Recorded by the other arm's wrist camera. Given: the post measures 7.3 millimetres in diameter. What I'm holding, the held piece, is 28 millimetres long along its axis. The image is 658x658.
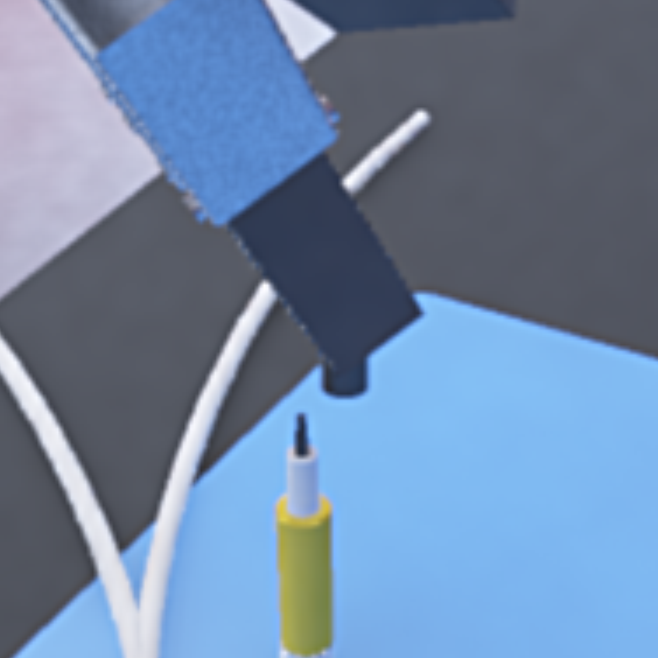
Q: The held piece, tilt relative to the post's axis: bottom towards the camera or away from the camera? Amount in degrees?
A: 0°

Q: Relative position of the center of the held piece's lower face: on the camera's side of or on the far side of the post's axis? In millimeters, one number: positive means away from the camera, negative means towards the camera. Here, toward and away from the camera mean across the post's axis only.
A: 7.2

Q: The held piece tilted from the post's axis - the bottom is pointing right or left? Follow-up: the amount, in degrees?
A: 0°

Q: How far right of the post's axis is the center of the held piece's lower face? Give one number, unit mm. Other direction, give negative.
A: 9.3

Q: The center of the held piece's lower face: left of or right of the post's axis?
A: Right
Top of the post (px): (301, 415)
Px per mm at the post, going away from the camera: 2.8
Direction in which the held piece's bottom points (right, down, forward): [-0.02, 0.81, 0.59]
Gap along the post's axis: 2.4 mm
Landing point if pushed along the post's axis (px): (344, 395)
